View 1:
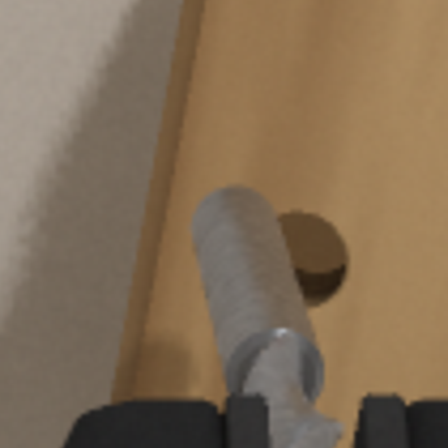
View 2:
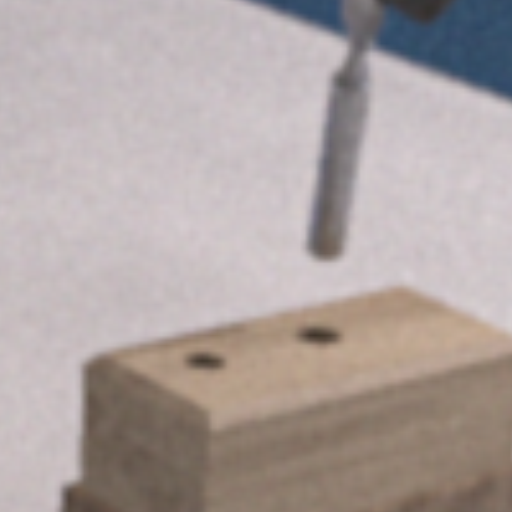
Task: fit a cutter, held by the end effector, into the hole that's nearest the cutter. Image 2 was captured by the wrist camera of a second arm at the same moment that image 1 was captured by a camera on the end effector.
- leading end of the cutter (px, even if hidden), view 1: (233, 224)
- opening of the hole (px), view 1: (297, 263)
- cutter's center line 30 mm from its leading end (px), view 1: (283, 406)
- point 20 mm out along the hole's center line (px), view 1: (263, 322)
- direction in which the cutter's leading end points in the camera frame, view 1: [0.00, -0.41, 0.91]
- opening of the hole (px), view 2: (317, 335)
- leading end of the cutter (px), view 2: (324, 252)
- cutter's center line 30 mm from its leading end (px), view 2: (357, 47)
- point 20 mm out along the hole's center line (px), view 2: (329, 187)
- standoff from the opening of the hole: 9.6 mm
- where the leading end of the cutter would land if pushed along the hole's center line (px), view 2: (318, 321)
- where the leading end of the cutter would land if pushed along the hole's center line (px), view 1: (251, 201)

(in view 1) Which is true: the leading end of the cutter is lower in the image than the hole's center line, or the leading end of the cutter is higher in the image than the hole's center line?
higher

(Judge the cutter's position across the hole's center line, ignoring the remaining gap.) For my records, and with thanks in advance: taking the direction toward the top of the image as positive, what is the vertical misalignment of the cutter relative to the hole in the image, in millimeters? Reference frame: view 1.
+3.9 mm

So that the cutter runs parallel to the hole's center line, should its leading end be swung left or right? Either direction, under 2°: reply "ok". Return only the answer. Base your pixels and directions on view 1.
right

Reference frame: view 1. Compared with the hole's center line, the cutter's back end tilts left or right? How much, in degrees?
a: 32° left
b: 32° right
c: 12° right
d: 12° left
c

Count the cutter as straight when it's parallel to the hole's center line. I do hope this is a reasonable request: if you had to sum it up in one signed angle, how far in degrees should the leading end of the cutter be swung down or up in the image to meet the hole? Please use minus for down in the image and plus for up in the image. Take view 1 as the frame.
-9°

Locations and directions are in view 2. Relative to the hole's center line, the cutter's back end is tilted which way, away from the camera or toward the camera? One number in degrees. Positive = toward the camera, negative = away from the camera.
14

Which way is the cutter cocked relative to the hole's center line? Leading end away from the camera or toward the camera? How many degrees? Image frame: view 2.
away, 14°
